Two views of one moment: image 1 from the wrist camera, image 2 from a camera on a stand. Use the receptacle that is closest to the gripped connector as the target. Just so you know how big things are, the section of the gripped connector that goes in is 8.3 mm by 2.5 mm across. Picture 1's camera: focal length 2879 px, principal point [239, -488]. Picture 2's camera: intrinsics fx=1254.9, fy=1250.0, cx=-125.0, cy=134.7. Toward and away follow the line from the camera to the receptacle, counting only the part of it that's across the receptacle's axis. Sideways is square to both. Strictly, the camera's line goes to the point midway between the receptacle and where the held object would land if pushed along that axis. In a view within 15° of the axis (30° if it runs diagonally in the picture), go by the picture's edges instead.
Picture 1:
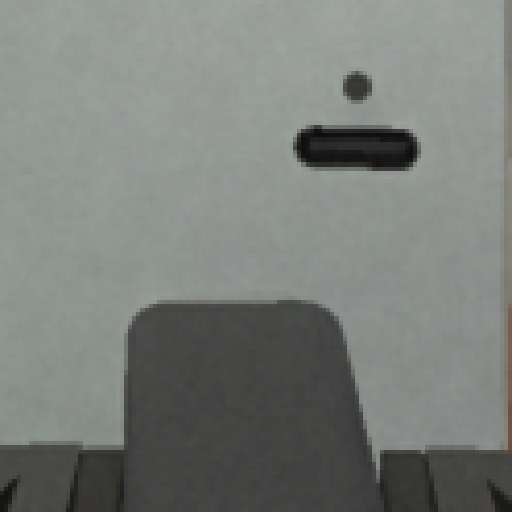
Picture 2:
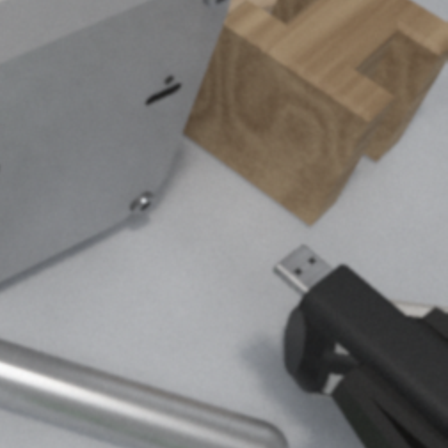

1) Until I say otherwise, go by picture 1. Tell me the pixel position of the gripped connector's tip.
[230, 314]
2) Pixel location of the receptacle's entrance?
[356, 148]
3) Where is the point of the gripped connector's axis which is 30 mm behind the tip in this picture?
[251, 507]
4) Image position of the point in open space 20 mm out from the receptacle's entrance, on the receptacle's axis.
[337, 226]
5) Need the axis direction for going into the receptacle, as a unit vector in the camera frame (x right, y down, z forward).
[0.10, -0.02, 0.99]
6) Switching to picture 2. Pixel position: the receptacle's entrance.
[163, 94]
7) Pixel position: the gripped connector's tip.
[287, 257]
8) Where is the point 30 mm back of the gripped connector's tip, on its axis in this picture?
[433, 382]
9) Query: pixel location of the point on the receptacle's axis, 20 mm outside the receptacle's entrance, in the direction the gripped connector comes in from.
[232, 167]
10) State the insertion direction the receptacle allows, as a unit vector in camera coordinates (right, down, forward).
[-0.51, -0.69, 0.52]
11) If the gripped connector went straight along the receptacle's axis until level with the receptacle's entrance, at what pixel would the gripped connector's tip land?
[144, 102]
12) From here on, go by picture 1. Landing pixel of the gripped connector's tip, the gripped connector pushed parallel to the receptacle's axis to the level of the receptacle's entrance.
[289, 141]
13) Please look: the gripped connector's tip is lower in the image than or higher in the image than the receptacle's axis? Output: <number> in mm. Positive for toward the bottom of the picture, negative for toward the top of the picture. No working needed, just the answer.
-0.3
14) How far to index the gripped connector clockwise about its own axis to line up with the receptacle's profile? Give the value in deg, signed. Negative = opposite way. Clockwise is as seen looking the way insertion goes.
0
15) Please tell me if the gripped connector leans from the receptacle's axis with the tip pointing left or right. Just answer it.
left
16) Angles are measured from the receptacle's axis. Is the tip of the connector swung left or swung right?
It's swung left.
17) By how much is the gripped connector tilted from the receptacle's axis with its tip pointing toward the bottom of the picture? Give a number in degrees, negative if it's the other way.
1
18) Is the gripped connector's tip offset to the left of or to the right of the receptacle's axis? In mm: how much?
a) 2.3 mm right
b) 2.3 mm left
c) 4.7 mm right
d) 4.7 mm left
d
